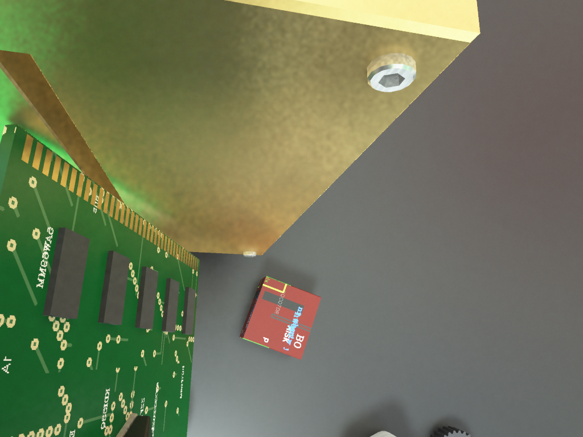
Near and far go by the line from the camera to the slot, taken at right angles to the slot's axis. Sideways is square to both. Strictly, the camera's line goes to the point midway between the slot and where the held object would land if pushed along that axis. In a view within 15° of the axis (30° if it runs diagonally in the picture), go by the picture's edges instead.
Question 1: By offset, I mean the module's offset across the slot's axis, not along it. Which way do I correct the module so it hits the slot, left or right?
left
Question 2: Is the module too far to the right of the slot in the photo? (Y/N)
Y
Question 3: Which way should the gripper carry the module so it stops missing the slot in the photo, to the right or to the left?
It should carry it to the left.
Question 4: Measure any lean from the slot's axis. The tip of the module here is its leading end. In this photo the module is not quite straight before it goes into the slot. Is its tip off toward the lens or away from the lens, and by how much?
Away from the lens, 4°
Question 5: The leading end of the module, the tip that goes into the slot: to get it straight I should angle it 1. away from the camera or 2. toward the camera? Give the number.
2
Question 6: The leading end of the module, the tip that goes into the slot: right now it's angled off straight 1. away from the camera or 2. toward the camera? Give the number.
1
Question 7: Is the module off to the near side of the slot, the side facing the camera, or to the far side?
far
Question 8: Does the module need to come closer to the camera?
Yes.
